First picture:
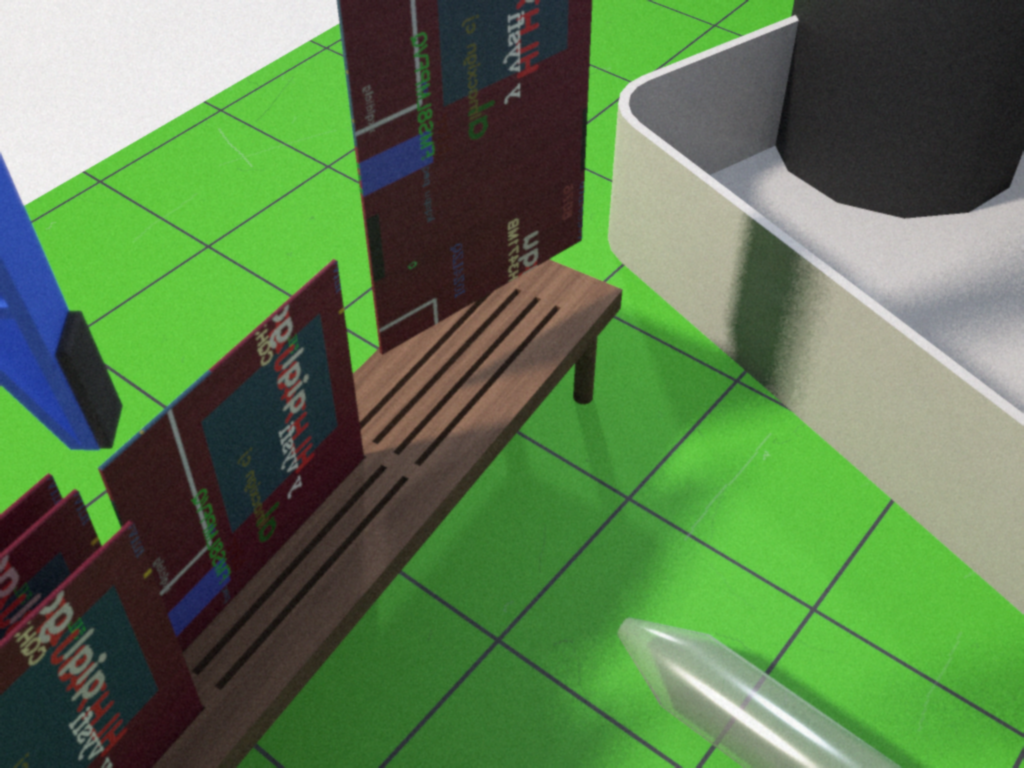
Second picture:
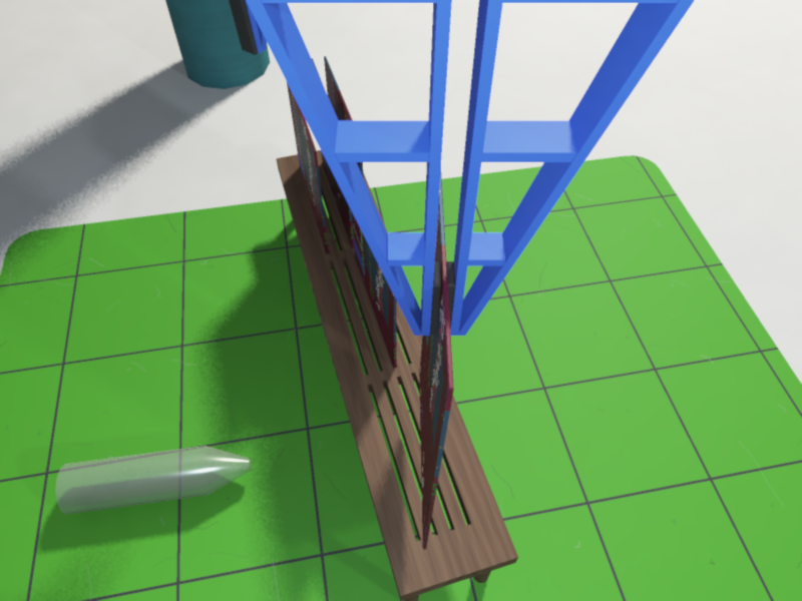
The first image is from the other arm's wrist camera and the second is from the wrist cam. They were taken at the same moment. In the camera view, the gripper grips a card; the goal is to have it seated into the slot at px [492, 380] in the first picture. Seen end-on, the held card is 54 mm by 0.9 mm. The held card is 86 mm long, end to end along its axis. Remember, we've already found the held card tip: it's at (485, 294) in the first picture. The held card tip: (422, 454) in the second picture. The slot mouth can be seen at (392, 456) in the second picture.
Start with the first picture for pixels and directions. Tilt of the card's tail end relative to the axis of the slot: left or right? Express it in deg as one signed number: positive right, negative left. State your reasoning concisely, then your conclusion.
Lower end at (485, 294)
50 mm back along its center line: (479, 85)
If it were straight, that would be at (481, 86)
The difference has a component of 2.9 px left
At about 5.6 px/mm, that's 2.9 / 5.6 = 0.5 mm
Its tail end leans asin(0.5 / 50) = 1° that way, so its lower end points right
Final answer: -1

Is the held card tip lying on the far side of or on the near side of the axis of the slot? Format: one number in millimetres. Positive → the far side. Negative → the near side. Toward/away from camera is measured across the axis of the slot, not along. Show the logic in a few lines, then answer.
The first picture: lower end at (485, 294), slot at (492, 380)
The second picture: lower end at (422, 454), slot at (392, 456)
Let g be the gap along the axis, d the offset away from the first picture's camera, and s the offset to the right in the first picture
s ≈ -1.1 mm
In the first picture it looks 17.9 mm out along the axis: 0.69 g + 0.72 d = 17.9
In the second picture it looks 0.4 mm out along the axis: 0.4 g - 0.59 d - 0.7 s = 0.4
Solving: g = 14.8 mm, d = 10.7 mm
Final answer: +10.7

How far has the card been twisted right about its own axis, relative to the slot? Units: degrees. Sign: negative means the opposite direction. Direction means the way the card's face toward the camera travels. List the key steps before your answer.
Across its lower end, its midline runs from (386, 351) to (576, 243)
Matched to the slot, that would run from (414, 368) to (549, 228)
So it's rolled about 17° left
Final answer: -17
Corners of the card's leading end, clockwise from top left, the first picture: (385, 350), (574, 242), (577, 244), (388, 352)
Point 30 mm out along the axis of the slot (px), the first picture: (490, 273)
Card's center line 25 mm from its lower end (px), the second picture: (426, 414)
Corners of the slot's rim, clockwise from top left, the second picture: (367, 386), (372, 385), (420, 537), (415, 538)
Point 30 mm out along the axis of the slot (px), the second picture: (391, 411)
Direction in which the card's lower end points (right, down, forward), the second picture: [-0.02, 0.61, 0.79]
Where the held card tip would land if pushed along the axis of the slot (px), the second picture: (420, 474)
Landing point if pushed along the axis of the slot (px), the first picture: (486, 345)
